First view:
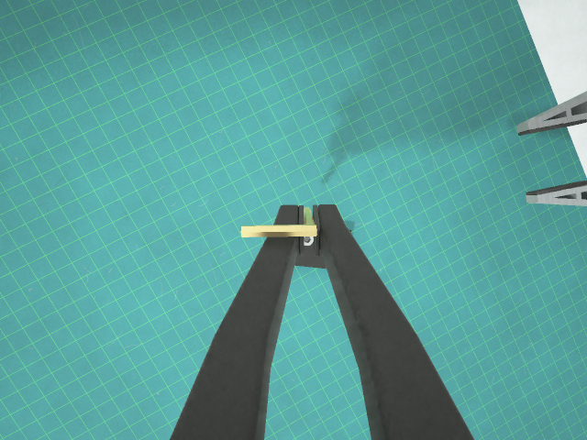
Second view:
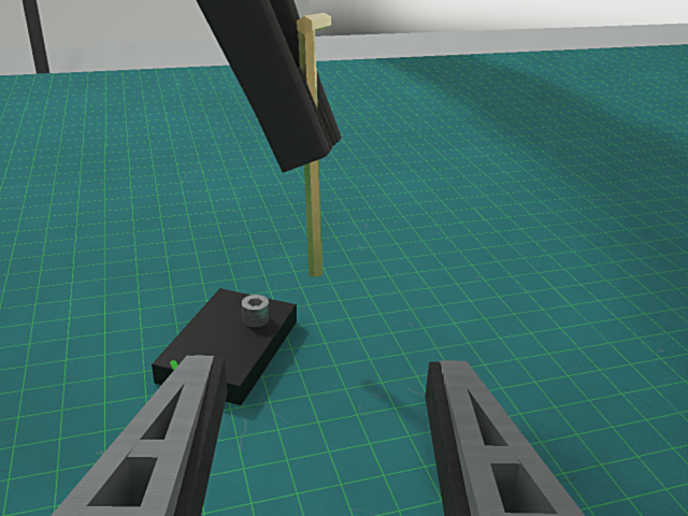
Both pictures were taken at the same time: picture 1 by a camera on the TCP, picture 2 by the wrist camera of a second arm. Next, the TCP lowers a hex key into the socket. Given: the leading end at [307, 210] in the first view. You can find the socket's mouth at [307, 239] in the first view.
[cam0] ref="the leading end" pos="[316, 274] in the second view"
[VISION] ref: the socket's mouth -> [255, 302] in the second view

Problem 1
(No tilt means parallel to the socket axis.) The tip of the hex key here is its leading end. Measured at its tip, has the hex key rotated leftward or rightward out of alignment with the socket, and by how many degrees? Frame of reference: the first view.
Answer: Rightward, 9°
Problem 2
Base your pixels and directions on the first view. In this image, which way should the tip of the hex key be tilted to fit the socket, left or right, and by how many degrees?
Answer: Left, 9 degrees
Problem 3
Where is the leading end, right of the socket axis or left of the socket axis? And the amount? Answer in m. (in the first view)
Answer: 0.0023 m left
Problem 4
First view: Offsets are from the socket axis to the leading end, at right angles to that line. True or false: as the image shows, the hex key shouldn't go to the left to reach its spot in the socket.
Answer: True
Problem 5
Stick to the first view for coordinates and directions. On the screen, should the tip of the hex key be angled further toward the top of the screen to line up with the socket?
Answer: No
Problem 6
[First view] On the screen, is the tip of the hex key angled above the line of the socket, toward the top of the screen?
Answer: Yes
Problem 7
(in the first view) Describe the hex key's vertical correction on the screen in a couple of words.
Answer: Move it down
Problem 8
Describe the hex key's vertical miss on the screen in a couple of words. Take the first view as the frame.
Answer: Too far up
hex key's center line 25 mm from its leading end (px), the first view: [307, 215]
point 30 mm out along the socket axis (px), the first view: [315, 245]
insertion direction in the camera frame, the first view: [-0.12, -0.05, 0.99]
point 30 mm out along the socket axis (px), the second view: [251, 222]
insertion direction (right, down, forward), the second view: [-0.03, 0.86, 0.51]
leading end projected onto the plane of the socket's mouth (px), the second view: [315, 306]
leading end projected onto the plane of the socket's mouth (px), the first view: [304, 210]
